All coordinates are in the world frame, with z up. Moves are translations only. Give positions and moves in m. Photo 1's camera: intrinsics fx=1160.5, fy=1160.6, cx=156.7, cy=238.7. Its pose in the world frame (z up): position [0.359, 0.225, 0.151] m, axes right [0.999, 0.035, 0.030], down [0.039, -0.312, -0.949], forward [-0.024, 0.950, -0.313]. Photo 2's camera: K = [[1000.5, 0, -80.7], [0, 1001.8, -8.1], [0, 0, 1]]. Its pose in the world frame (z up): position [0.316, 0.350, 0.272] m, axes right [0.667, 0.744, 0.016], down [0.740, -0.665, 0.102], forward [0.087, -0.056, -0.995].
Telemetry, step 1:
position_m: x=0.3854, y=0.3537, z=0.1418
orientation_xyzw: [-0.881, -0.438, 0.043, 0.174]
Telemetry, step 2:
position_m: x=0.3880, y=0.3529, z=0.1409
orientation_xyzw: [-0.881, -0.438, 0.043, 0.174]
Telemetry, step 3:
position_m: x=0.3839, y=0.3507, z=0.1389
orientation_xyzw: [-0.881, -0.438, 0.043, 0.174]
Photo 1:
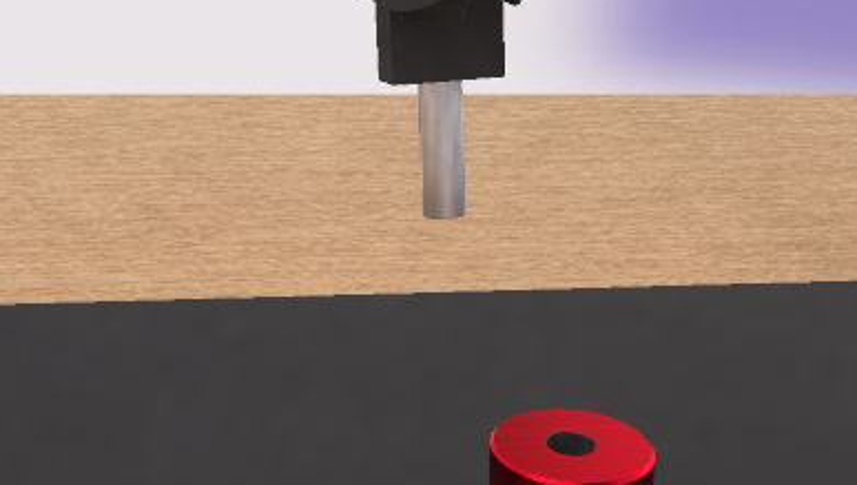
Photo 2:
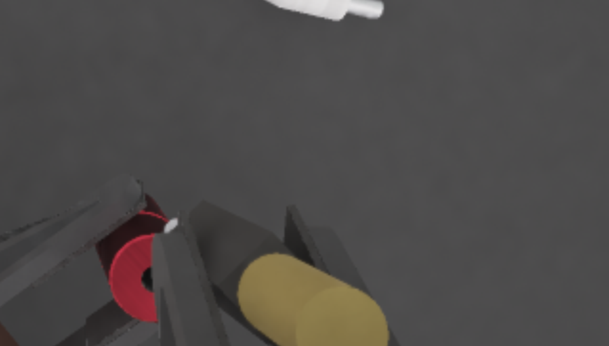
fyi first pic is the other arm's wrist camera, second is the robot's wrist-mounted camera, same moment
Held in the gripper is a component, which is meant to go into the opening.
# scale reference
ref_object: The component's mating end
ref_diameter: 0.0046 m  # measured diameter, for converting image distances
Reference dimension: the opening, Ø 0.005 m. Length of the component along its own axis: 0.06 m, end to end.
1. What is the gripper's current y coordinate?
0.3507
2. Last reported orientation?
[-0.881, -0.438, 0.043, 0.174]
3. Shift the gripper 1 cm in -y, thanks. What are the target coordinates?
x=0.3839, y=0.3407, z=0.1389
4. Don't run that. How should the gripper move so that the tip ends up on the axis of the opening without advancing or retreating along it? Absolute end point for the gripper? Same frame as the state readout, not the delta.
x=0.3954, y=0.3407, z=0.1399
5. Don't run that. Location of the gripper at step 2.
x=0.3880, y=0.3529, z=0.1409
